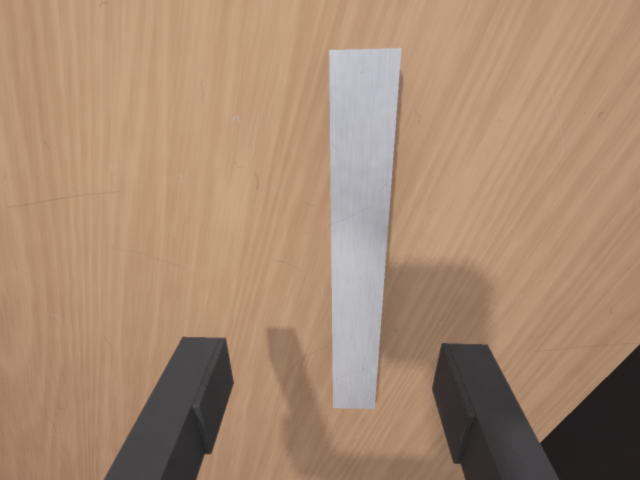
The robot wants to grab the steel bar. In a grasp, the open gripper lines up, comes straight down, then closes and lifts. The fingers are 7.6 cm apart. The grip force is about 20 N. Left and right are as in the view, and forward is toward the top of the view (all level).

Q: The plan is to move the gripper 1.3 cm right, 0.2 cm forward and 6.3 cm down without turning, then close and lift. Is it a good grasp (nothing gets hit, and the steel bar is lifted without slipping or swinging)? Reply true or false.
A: true
